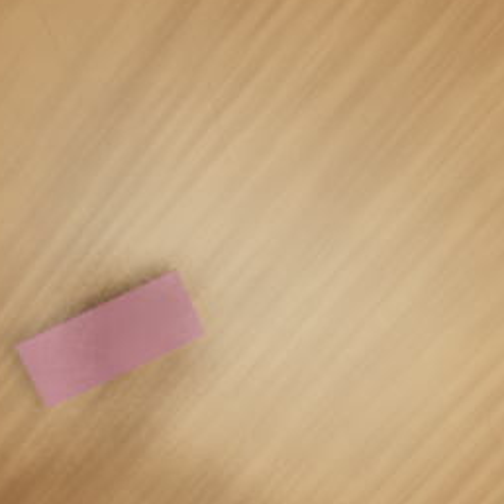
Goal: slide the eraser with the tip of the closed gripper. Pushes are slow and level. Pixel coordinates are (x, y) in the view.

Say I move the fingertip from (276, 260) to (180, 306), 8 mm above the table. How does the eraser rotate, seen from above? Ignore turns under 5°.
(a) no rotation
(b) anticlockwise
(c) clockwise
a
